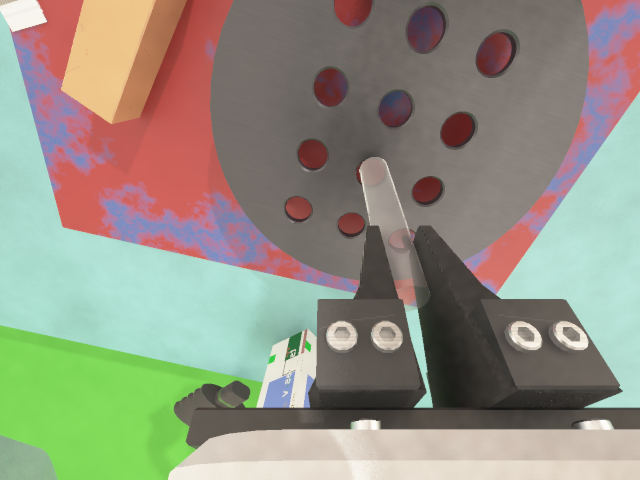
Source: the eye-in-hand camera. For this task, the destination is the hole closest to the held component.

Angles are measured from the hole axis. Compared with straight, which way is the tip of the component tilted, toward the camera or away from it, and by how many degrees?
Toward the camera, 15.0°

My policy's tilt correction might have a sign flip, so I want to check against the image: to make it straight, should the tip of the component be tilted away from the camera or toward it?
The tip should be tilted away from the camera.

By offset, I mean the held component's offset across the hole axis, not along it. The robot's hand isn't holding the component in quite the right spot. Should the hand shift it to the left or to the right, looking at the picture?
It should shift it to the left.

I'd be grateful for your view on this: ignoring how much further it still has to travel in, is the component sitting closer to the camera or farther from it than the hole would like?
closer
